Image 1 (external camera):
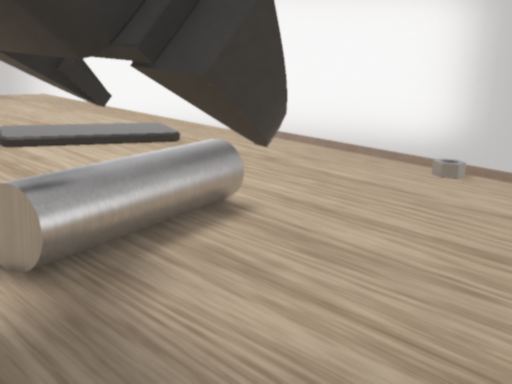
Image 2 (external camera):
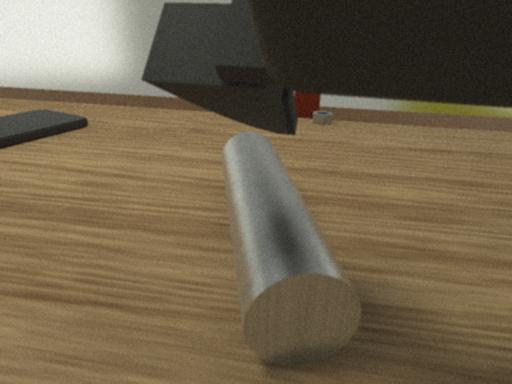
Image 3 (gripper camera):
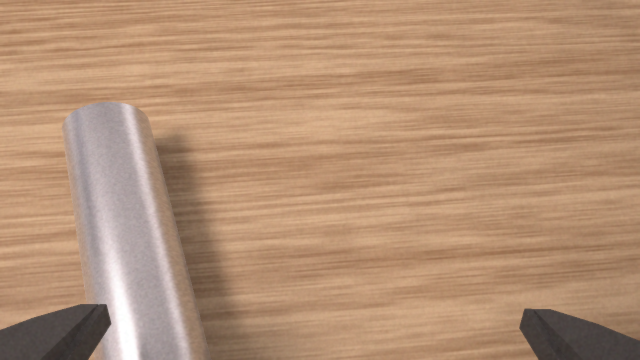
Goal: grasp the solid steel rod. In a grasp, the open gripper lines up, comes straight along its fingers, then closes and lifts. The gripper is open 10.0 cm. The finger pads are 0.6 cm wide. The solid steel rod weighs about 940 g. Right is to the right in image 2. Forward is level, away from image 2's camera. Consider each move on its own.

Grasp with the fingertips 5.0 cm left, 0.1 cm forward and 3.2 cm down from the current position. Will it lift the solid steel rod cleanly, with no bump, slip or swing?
No.

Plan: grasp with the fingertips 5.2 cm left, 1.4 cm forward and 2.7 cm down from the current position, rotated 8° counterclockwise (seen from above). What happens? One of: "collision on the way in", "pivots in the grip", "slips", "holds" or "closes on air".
slips

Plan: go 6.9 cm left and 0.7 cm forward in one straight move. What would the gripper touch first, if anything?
Nothing

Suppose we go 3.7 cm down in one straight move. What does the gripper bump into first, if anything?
The solid steel rod

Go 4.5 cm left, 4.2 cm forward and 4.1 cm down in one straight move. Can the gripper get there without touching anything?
Yes.
